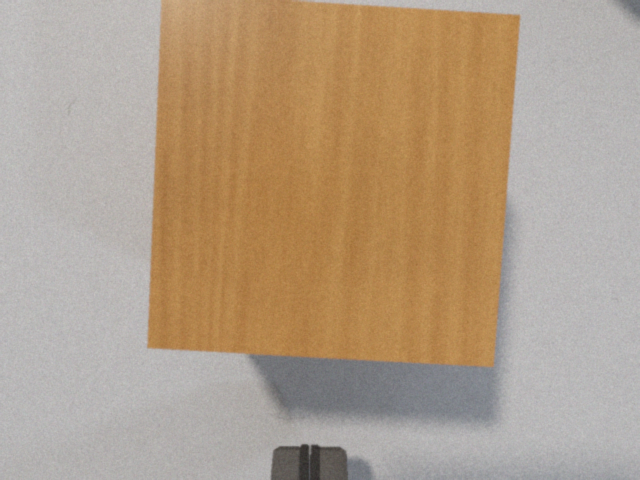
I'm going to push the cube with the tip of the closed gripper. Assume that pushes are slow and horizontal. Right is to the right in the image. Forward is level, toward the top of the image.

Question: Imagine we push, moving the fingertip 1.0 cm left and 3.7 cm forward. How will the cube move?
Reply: It slides, and turns clockwise by about 10° (seen from above).

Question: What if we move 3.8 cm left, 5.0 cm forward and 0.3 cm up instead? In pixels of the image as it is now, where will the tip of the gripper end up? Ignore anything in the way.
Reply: (112, 213)

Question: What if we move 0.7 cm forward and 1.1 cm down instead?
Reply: (310, 405)
